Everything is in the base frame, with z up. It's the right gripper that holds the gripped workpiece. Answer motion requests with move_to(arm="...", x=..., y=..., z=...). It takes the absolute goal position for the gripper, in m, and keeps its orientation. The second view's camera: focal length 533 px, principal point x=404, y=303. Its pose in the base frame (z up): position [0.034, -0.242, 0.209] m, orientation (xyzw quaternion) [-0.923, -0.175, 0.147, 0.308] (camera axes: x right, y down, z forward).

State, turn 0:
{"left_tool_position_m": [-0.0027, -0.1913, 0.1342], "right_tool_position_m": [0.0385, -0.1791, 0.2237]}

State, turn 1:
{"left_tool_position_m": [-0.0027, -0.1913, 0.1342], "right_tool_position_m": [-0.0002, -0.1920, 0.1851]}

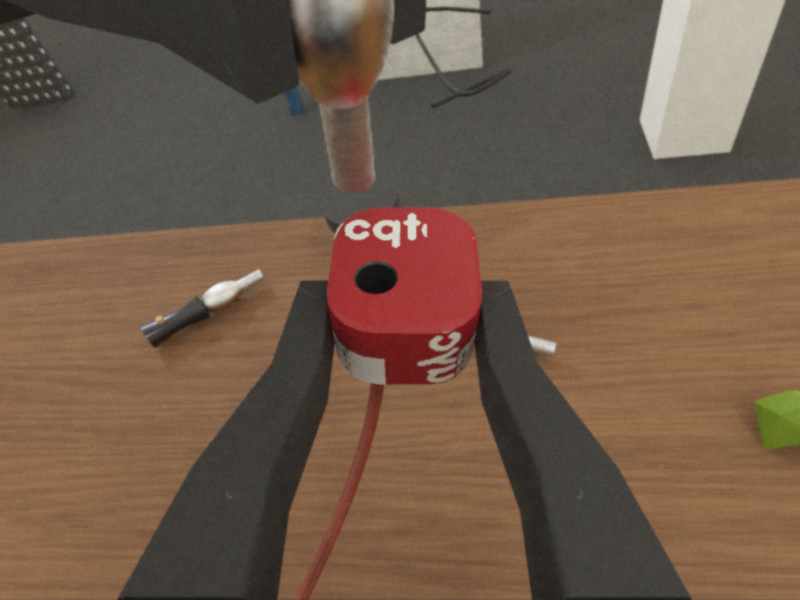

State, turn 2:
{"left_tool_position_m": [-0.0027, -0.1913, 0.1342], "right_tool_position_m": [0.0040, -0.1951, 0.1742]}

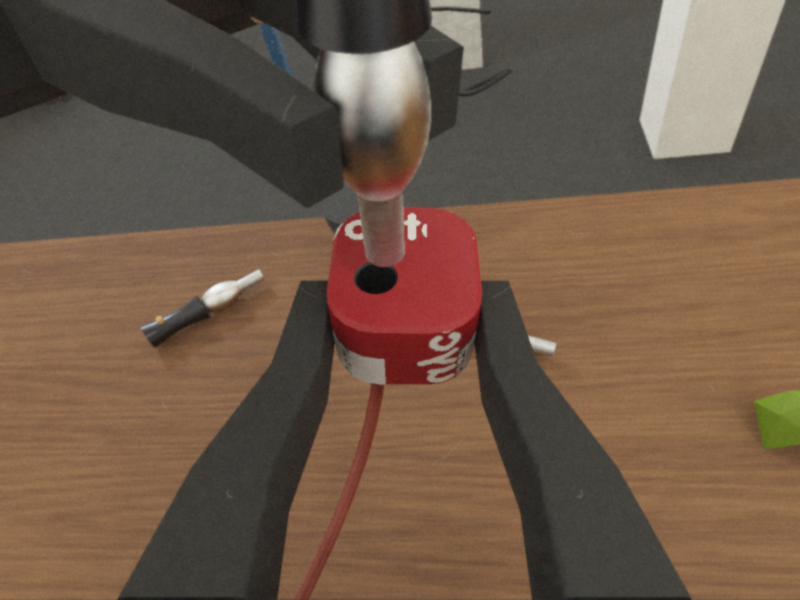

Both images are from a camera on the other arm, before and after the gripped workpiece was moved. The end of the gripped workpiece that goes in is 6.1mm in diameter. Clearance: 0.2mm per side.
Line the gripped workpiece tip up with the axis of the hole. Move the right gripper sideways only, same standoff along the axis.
move_to(arm="right", x=0.0021, y=-0.1950, z=0.1745)
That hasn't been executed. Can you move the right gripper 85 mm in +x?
move_to(arm="right", x=0.0890, y=-0.1951, z=0.1742)
